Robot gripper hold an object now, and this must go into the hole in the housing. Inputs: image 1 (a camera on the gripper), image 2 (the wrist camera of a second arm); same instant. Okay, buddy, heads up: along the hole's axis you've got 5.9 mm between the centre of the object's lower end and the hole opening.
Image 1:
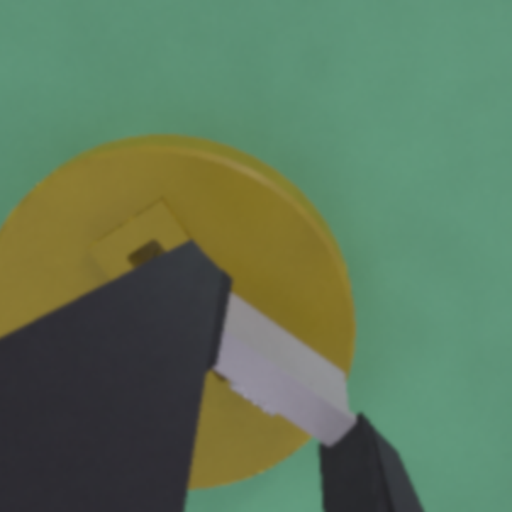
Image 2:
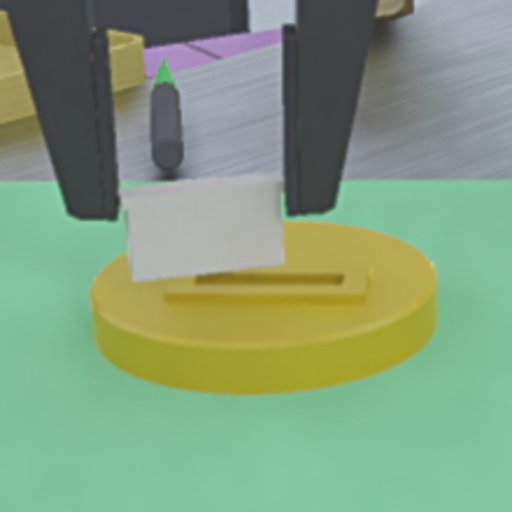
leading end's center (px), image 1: (271, 339)
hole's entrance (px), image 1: (189, 313)
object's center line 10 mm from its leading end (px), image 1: (269, 367)
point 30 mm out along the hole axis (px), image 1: (164, 400)
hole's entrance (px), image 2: (268, 279)
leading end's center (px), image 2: (207, 268)
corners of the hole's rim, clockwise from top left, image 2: (197, 272), (345, 273), (342, 285), (191, 284)
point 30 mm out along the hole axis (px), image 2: (260, 115)
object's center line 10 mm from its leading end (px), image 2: (203, 214)
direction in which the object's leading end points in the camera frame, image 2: [0.04, 0.86, 0.51]
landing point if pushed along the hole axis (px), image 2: (209, 300)
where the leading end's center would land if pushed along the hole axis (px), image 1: (272, 325)
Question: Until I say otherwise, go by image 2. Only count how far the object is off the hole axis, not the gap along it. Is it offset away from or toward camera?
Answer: Toward
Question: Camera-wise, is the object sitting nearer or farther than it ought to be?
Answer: nearer
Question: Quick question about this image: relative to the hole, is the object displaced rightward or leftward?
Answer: It's displaced leftward.
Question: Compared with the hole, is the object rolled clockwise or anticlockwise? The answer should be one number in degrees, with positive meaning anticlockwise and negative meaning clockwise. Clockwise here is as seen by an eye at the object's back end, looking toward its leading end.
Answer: 20
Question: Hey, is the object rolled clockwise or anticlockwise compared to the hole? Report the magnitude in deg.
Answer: 20 degrees anticlockwise
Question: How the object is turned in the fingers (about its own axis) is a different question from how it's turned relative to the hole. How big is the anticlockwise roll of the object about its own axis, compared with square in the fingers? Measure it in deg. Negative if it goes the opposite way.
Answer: 10
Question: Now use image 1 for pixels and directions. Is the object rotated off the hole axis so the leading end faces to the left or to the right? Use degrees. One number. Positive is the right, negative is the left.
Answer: 0
